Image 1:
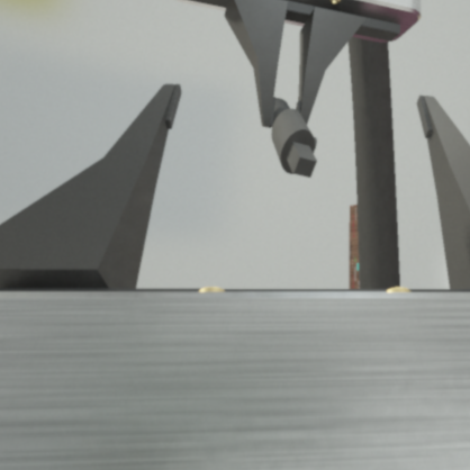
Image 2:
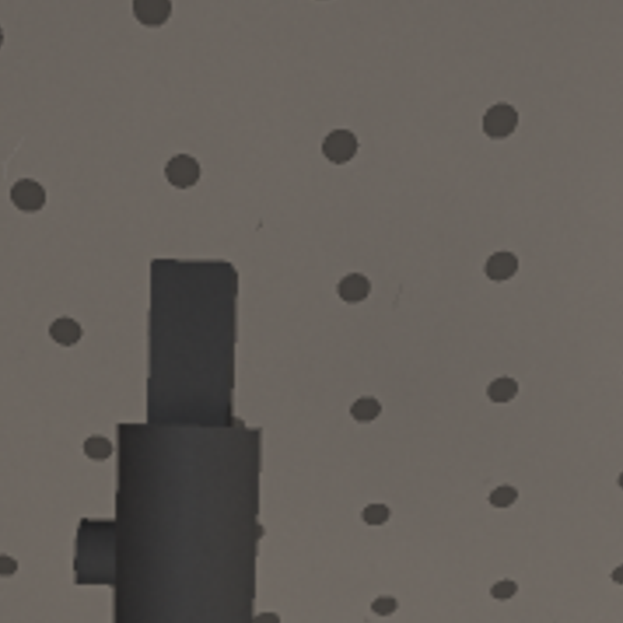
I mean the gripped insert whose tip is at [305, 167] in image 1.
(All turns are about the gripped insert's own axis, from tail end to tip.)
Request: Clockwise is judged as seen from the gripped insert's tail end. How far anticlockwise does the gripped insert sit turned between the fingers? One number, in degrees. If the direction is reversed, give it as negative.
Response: 8
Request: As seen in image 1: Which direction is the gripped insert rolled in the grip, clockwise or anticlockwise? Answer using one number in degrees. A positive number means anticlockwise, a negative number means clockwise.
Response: -8
